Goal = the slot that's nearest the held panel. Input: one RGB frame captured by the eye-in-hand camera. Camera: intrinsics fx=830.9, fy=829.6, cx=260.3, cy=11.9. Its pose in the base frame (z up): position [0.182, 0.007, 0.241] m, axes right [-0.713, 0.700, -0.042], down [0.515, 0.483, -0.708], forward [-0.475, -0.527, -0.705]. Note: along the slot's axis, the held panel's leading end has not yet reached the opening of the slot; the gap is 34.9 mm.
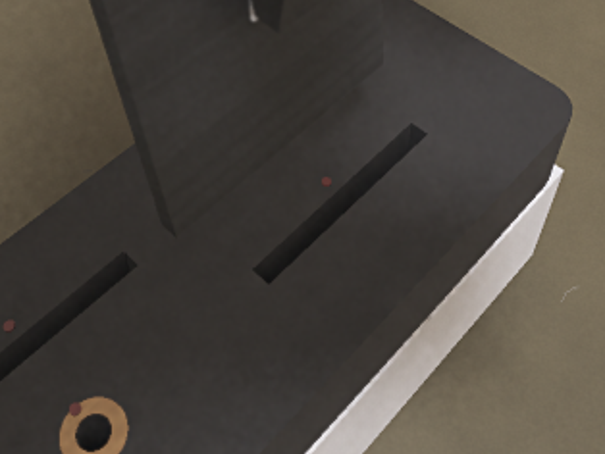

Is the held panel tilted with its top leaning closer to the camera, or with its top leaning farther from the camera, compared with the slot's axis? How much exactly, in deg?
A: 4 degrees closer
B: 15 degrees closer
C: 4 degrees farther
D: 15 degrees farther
C
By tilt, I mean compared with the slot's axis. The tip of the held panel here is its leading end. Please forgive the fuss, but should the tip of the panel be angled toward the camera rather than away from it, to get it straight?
No
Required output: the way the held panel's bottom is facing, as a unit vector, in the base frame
[0.00, 0.11, -0.99]
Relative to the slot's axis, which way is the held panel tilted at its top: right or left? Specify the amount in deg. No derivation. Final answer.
Left, 5 degrees
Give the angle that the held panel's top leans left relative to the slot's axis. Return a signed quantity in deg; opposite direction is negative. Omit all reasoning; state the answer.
5
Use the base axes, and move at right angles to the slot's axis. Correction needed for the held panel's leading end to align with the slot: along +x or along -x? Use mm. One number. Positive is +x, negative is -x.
-16.4
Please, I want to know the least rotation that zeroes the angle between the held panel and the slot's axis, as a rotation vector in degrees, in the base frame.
[-6, 0, 0]
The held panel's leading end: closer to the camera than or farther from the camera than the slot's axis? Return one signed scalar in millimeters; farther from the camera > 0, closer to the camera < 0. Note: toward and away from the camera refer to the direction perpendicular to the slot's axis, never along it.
-12.0
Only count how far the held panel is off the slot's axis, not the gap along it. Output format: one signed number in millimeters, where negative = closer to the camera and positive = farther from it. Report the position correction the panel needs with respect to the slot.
12.0
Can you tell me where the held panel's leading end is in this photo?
(281, 139)
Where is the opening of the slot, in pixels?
(345, 197)
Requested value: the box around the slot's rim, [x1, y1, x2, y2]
[252, 122, 427, 284]
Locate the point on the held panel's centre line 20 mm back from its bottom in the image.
(267, 45)
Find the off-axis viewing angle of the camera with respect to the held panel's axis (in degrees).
41 degrees
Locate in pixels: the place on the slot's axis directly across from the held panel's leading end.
(351, 81)
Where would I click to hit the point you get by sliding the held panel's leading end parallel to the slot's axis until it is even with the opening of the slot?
(286, 252)
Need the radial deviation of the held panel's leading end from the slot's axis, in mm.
16.4 mm
